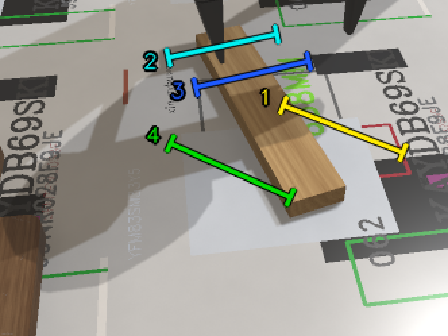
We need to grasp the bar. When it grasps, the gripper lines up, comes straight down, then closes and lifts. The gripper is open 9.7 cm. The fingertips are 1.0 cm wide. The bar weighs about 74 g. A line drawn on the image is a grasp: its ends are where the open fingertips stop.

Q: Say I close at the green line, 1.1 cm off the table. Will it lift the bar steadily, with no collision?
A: No
